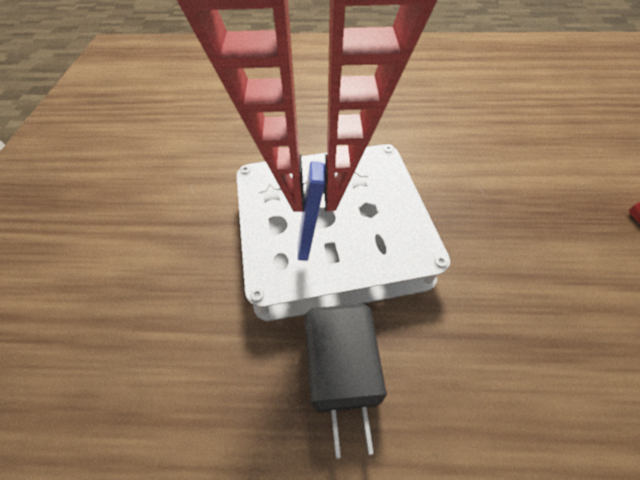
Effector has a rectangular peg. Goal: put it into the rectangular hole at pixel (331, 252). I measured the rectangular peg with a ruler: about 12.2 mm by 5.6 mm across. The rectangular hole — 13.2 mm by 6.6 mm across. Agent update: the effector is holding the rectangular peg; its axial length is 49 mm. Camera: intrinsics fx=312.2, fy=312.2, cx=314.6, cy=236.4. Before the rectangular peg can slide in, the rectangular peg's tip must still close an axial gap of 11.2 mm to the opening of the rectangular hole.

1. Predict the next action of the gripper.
Swing the rectangular peg's upper end 9° to the left and 6° toward the viewer, pivoting on its tip. Roll it 9° anticlockwise, as seen from its upper end. Move the rectangular peg 14.3 mm to the right and 5.8 mm away from the viewer. Then guide it straight in.

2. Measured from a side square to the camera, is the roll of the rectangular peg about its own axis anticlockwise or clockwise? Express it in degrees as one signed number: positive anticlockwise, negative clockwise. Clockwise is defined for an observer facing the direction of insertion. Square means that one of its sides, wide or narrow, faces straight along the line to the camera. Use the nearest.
9

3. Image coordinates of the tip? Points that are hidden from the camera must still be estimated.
(302, 251)

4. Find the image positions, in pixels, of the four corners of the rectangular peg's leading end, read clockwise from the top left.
(298, 242), (306, 243), (307, 261), (298, 260)

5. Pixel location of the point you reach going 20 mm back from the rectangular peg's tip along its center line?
(307, 224)

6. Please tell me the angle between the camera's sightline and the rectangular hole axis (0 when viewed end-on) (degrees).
30

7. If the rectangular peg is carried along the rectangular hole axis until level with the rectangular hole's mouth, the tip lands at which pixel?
(303, 262)
